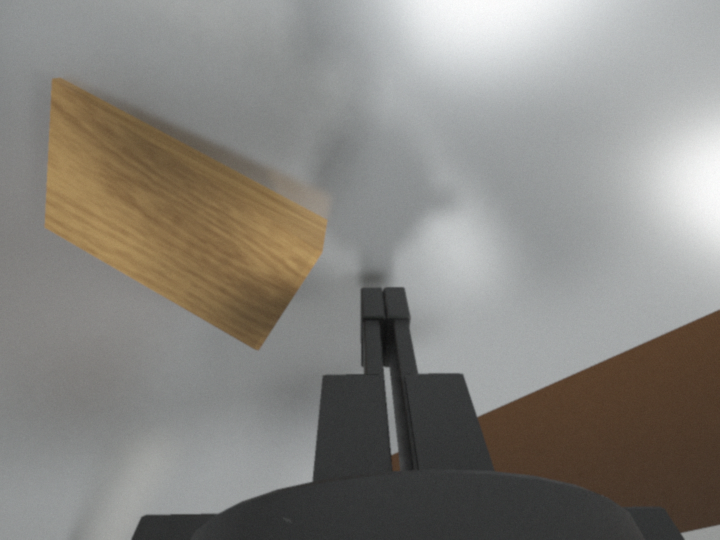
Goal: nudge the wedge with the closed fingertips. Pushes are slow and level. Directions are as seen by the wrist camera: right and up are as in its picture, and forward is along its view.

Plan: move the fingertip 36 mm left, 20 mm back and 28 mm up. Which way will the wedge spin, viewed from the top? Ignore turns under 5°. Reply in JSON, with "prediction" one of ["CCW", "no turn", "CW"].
{"prediction": "CCW"}

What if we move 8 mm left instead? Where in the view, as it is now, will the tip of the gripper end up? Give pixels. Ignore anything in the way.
(360, 313)

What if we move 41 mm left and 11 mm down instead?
(272, 341)
